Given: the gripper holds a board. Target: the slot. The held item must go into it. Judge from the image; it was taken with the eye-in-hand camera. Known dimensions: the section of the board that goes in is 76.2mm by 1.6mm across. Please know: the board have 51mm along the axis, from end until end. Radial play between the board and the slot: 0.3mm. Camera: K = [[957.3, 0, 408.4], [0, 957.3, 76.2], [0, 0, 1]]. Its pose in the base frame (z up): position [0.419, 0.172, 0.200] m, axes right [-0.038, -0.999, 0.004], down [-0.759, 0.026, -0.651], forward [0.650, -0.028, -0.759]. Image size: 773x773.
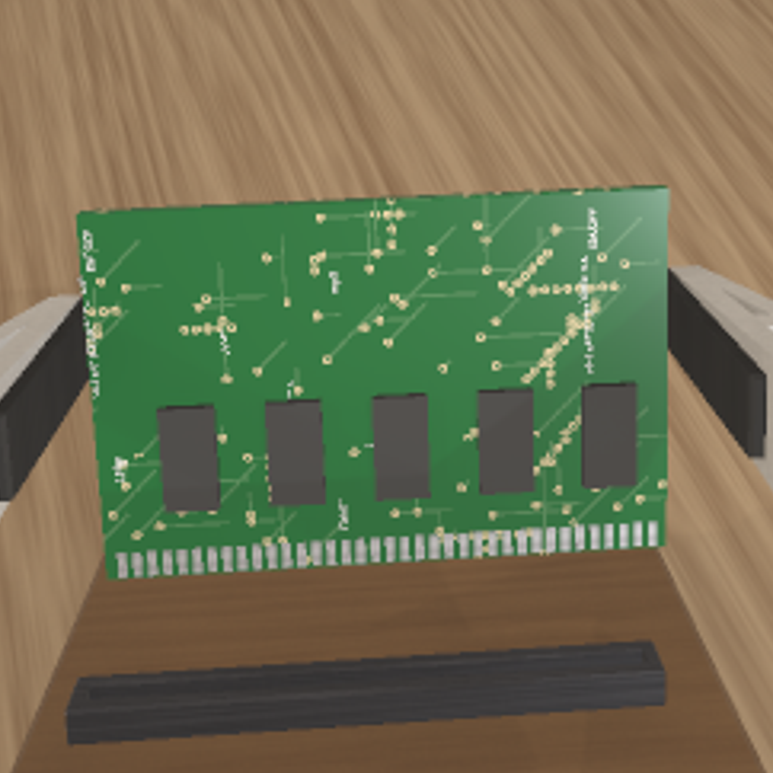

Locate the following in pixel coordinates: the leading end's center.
[389, 560]
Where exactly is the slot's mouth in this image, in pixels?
[368, 673]
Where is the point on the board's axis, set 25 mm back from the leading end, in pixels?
[383, 388]
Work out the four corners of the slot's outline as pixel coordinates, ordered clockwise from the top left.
[97, 685], [634, 650], [638, 661], [92, 697]
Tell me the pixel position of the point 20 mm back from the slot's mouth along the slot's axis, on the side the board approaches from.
[362, 539]
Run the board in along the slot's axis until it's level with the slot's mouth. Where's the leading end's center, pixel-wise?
[394, 663]
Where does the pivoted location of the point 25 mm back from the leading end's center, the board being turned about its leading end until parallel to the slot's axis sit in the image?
[382, 388]
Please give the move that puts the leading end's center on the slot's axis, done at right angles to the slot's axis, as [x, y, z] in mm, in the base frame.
[-1.2, 3.5, 1.0]
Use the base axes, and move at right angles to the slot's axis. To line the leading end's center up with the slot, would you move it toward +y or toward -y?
+y
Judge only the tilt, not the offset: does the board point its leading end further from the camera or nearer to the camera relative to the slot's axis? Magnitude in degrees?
0°
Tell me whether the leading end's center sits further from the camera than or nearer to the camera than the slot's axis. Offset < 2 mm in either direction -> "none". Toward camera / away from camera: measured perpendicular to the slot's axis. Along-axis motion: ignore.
none
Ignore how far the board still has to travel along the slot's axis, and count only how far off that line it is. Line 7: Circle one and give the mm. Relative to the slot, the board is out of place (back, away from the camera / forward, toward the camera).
Back, away from the camera, 1 mm
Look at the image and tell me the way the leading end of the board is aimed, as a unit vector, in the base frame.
[-0.66, -0.01, -0.75]
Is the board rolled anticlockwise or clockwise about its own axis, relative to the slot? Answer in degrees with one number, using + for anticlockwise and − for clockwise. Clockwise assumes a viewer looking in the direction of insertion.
0
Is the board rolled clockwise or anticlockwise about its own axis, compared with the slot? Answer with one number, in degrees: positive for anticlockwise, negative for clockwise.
0
